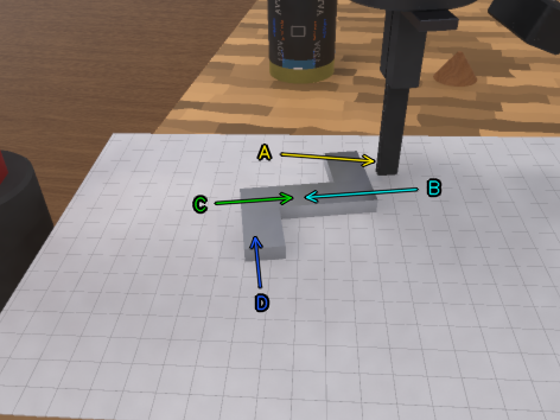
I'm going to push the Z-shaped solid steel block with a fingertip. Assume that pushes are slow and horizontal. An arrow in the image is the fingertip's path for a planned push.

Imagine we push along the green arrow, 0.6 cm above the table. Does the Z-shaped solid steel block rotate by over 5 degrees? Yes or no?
No

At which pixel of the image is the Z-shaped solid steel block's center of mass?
[307, 200]

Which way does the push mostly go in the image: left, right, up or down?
right
